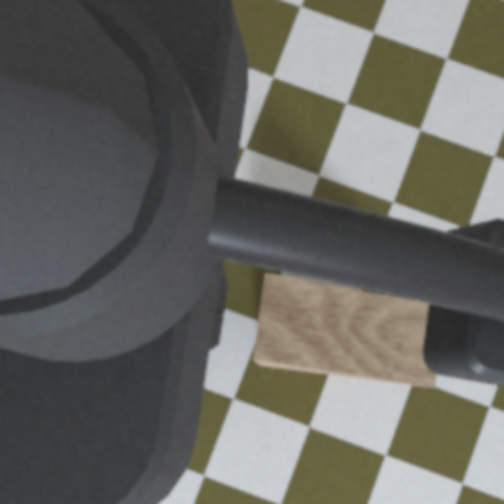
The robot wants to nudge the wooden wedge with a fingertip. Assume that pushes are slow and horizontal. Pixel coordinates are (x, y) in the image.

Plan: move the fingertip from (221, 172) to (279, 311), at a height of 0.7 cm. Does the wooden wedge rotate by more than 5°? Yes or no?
Yes
